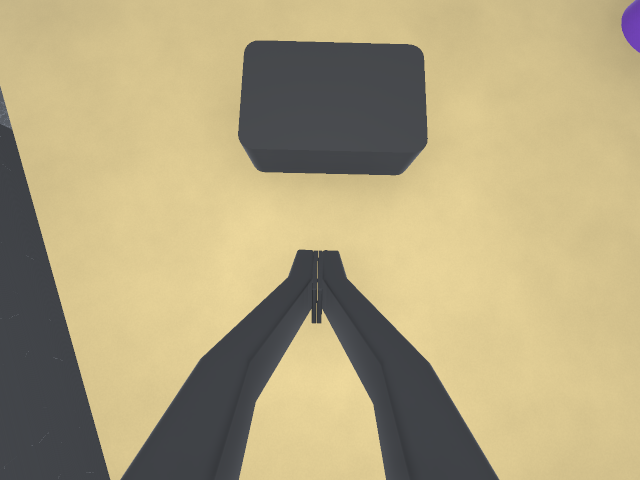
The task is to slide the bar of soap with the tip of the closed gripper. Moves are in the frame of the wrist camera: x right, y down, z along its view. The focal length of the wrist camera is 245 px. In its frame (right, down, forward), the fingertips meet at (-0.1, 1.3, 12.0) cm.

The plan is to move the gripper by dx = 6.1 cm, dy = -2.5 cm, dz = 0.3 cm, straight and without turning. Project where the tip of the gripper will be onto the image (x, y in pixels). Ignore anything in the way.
(440, 214)

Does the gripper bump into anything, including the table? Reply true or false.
false

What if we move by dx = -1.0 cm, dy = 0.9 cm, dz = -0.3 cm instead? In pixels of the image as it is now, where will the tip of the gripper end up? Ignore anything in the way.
(296, 285)

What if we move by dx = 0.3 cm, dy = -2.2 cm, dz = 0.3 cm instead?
(323, 220)

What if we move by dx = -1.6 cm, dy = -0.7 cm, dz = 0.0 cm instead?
(286, 251)

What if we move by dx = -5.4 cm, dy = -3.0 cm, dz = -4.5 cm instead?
(143, 184)
